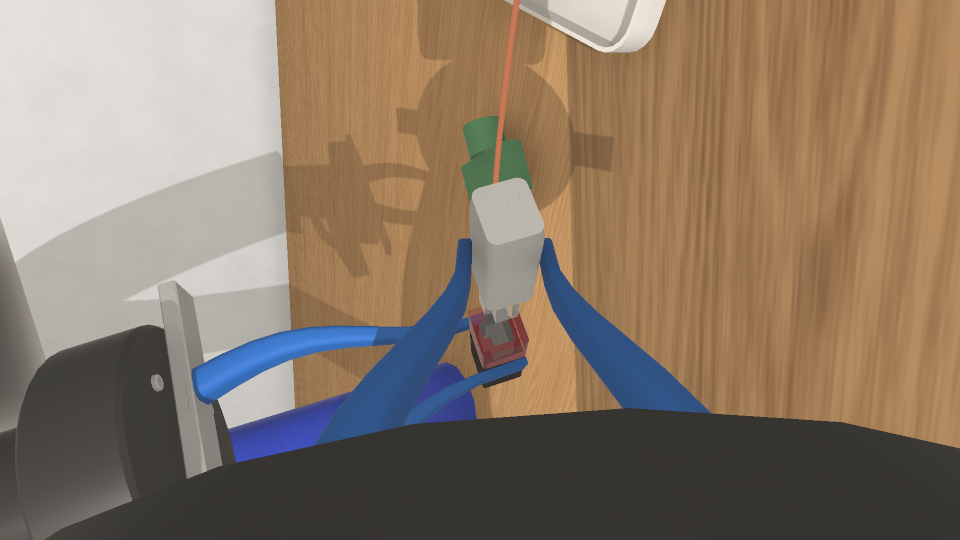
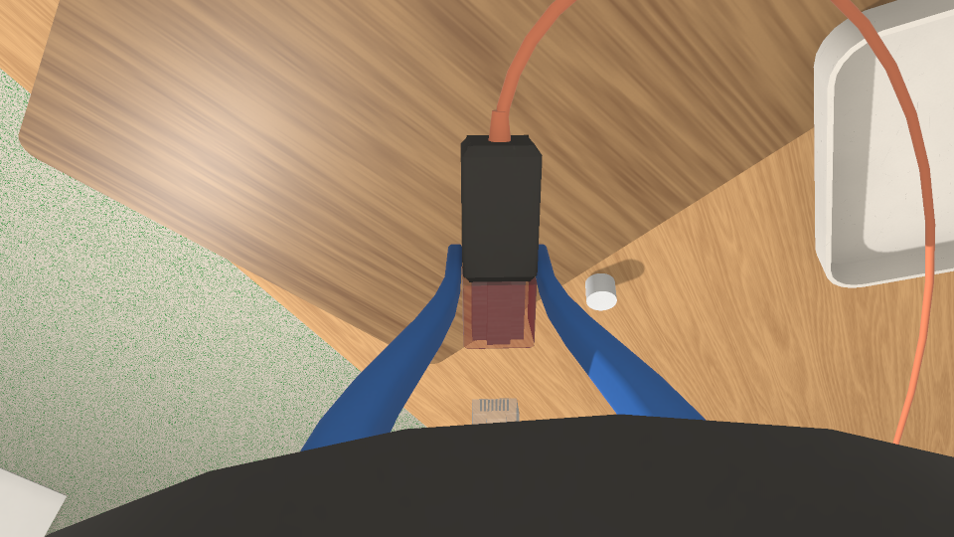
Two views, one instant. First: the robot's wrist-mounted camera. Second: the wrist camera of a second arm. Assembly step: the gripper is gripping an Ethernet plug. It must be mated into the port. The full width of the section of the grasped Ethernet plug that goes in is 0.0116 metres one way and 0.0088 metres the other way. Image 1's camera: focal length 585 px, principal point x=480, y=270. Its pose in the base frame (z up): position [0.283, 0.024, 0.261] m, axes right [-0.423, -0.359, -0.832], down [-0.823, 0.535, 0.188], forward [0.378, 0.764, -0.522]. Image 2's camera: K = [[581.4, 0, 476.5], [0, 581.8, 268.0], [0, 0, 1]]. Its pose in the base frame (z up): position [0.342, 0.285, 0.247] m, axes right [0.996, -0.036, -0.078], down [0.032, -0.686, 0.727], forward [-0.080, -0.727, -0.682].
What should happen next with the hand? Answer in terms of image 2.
It's lined up and straight, so push it straight in.
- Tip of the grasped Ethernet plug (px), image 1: x=500, y=301
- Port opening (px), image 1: x=498, y=325
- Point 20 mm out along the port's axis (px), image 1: x=499, y=302
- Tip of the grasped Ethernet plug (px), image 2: x=495, y=405
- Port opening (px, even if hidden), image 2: x=497, y=332
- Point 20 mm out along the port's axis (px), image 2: x=496, y=402
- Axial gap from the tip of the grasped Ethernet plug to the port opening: 21 mm
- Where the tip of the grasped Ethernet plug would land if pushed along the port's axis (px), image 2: x=496, y=332
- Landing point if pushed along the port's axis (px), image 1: x=498, y=326
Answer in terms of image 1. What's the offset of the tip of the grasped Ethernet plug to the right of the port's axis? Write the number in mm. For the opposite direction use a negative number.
0
